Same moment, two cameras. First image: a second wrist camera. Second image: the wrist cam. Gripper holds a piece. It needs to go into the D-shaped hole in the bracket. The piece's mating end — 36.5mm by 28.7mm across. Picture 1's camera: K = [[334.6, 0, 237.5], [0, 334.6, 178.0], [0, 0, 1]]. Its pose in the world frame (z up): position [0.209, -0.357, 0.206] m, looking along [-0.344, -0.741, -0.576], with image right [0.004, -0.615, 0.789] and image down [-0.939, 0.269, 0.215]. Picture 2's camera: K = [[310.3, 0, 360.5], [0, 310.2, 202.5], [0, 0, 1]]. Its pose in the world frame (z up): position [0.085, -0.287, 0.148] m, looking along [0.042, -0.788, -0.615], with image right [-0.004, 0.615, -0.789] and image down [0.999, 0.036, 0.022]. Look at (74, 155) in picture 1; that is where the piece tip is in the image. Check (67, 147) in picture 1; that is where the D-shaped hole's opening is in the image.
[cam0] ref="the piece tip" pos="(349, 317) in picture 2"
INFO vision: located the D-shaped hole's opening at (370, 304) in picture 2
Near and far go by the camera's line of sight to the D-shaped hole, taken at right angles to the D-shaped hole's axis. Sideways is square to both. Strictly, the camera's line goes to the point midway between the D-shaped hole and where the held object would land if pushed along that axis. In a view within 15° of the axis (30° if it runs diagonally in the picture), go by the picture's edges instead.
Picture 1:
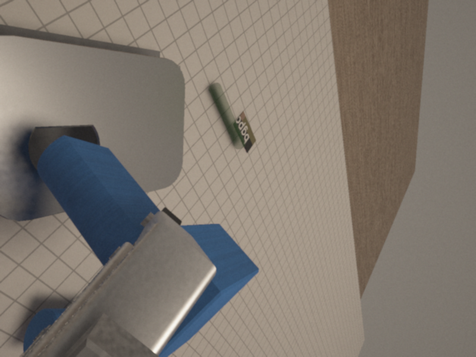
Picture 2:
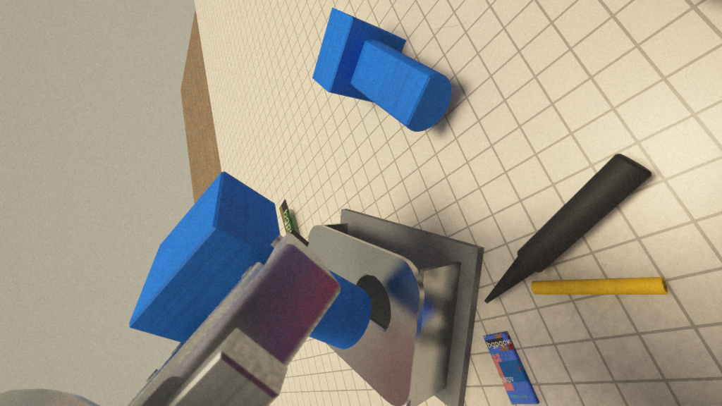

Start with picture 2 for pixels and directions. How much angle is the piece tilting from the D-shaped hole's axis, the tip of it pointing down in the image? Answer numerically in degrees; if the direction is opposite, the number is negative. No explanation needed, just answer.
29
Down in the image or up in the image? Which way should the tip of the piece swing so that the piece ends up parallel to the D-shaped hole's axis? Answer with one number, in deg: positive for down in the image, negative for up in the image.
-29
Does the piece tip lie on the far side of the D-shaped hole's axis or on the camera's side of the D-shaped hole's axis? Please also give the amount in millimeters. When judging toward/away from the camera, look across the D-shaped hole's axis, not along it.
Camera's side, 6.4 mm
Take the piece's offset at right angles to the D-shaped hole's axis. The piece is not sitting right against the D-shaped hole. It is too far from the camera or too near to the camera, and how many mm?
Too near to the camera, by 6.4 mm.
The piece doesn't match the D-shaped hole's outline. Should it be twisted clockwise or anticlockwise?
anticlockwise
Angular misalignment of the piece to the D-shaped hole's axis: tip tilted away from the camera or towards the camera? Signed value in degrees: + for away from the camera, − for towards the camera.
16
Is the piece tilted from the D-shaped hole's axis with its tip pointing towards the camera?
No
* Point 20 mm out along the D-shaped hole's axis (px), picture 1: (86, 153)
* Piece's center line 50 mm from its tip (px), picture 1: (130, 228)
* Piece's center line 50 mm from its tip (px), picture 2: (282, 285)
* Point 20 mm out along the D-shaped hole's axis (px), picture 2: (345, 311)
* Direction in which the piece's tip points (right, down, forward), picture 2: [0.66, 0.52, 0.54]
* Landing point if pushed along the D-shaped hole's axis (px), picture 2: (377, 308)
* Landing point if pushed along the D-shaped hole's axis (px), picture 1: (53, 148)
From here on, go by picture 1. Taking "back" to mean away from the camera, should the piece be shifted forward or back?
back
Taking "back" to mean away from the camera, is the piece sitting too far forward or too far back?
too far forward
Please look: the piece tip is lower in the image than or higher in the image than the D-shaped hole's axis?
Lower
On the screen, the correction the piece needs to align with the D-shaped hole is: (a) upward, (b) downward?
(a) upward
